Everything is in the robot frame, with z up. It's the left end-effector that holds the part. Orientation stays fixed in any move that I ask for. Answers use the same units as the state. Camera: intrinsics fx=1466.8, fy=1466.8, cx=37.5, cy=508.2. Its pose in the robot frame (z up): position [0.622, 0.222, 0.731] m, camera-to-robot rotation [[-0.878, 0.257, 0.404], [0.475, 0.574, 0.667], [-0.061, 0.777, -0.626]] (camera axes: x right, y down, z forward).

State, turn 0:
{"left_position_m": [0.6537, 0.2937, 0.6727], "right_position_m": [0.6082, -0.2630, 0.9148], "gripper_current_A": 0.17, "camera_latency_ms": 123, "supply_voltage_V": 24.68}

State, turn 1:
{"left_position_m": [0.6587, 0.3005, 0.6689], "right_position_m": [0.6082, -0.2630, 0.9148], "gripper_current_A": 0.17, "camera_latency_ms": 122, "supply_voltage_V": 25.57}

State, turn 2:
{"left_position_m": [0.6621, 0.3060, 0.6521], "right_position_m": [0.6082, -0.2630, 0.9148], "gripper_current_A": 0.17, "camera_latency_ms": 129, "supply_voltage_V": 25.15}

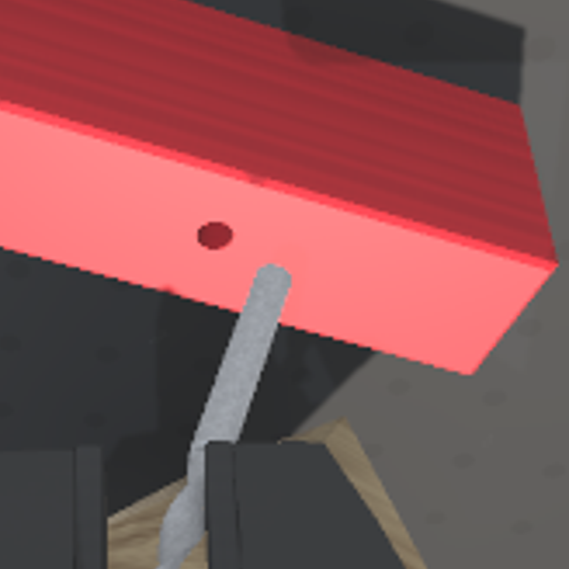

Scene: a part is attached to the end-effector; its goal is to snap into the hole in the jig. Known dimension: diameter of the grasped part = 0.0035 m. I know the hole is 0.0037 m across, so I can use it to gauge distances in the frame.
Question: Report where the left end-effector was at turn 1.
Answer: [0.6587, 0.3005, 0.6689]

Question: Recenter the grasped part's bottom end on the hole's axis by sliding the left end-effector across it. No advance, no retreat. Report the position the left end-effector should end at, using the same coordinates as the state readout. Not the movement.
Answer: [0.6684, 0.3072, 0.6521]
